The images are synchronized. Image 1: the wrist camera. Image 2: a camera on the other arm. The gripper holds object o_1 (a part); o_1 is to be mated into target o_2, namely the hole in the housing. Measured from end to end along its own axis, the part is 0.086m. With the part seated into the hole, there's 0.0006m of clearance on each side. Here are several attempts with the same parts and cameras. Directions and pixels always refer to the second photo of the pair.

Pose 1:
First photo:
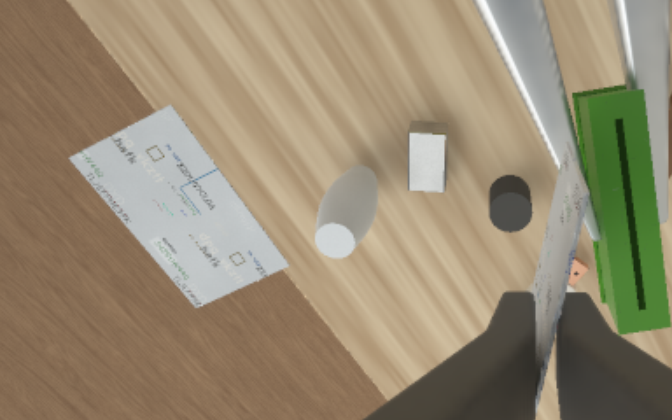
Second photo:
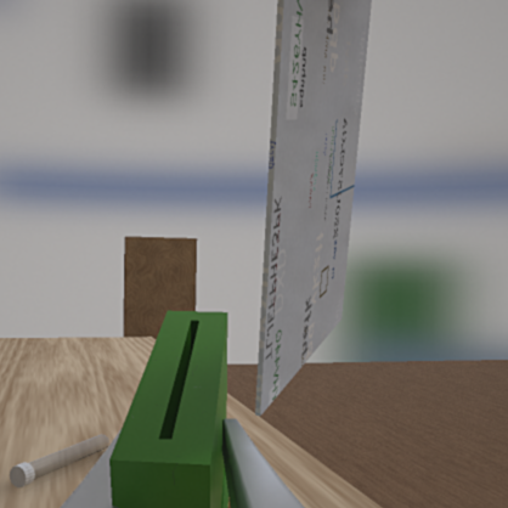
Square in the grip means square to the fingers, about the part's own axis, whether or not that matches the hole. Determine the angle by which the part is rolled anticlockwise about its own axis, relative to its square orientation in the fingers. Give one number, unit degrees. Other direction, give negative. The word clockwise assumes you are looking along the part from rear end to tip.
-11

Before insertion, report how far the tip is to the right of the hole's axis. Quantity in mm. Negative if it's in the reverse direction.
24.6

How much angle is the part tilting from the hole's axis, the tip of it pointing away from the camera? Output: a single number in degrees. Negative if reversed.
-1

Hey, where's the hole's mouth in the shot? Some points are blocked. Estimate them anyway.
(183, 367)

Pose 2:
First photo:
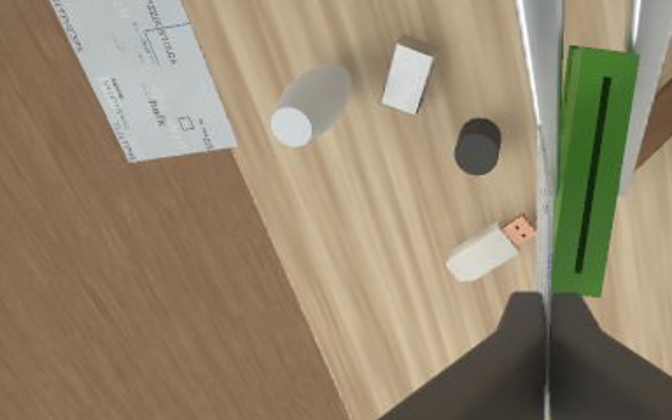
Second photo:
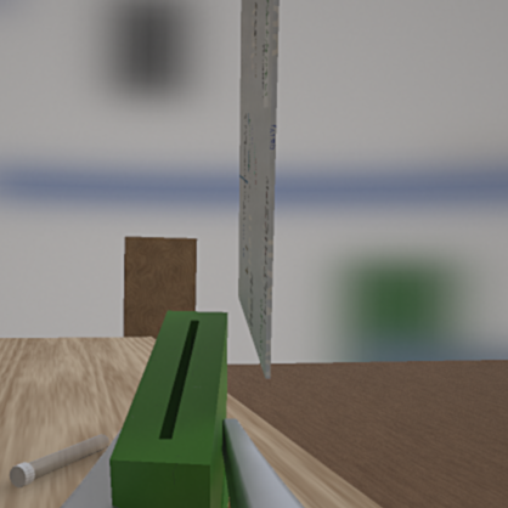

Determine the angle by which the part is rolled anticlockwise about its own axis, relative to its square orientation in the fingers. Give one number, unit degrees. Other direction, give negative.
0

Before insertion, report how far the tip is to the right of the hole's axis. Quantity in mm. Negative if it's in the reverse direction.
14.3

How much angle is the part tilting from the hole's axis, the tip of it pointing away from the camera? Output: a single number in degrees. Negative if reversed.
-3

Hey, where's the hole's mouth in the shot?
(183, 367)

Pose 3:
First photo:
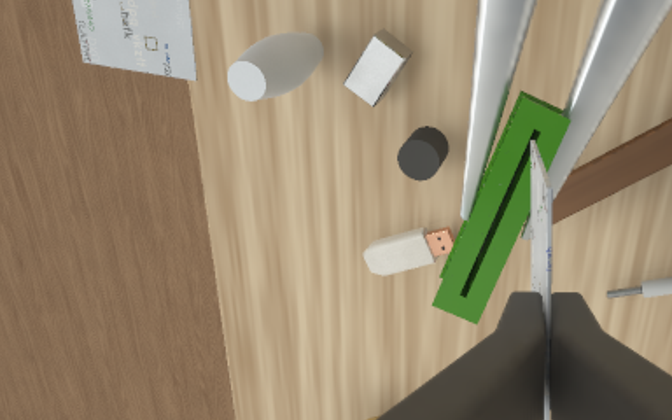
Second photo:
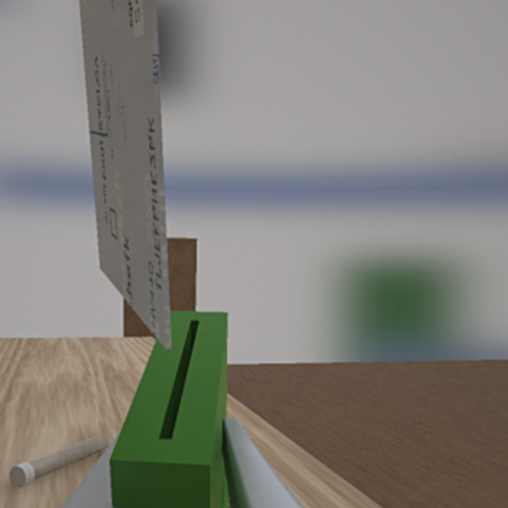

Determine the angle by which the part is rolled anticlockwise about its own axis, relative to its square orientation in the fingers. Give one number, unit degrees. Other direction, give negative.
1

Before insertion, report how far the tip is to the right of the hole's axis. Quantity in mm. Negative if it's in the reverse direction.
-10.6

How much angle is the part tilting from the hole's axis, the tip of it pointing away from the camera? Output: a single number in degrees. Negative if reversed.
-1

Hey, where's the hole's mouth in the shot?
(183, 367)

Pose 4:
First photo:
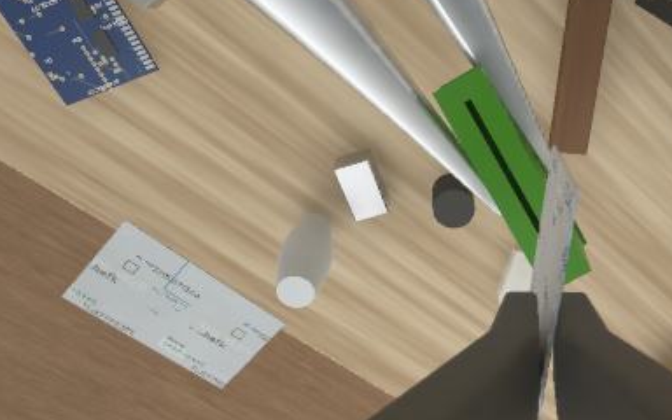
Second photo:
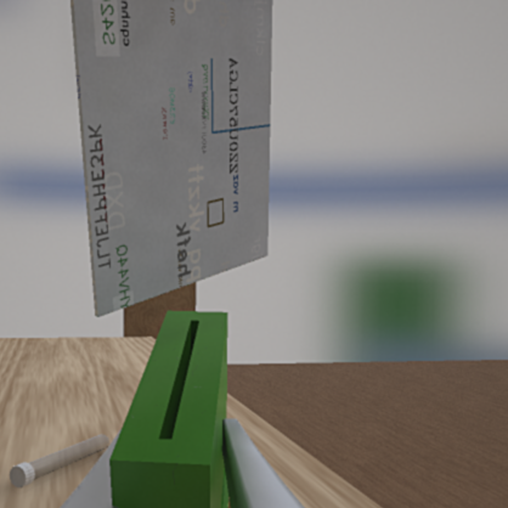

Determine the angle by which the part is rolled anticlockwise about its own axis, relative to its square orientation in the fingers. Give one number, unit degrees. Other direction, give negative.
-8

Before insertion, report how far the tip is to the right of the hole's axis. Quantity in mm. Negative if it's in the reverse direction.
2.2

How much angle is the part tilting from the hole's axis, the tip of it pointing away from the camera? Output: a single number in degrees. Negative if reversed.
2

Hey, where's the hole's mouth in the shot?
(183, 367)

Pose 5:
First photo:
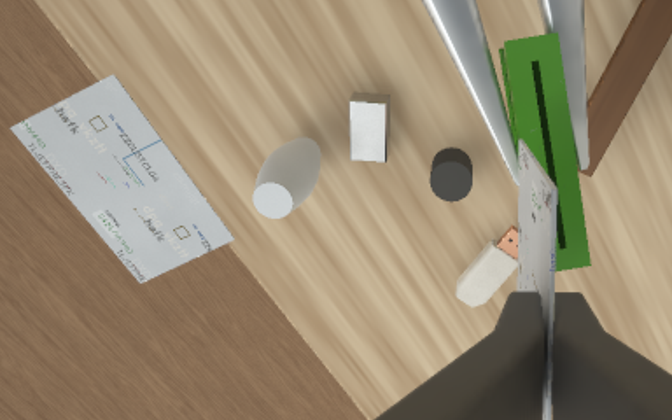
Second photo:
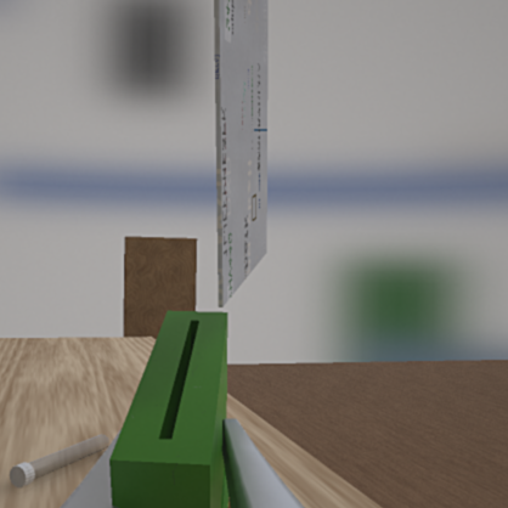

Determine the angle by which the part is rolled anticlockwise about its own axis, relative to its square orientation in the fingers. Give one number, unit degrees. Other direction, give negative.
0

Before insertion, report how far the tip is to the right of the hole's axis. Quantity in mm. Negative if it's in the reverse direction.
13.5

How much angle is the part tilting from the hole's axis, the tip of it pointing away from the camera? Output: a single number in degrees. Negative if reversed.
-4

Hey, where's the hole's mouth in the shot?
(183, 367)
